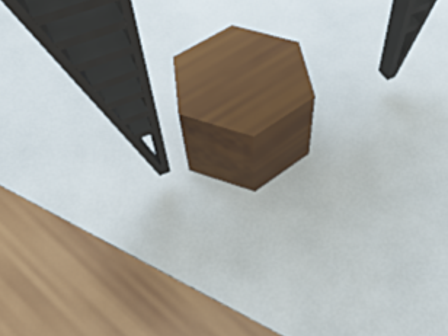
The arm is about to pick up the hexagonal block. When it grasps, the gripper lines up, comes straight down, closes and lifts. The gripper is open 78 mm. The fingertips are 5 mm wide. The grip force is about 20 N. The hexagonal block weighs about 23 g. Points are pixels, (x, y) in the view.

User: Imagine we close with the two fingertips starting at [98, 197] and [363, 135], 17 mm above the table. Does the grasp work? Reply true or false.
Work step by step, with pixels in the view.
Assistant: Way in: clear.
The fingers overlap it by 12 mm from their tips.
They meet a corner or a slope.
That's too steep for friction to hold.
Answer: false
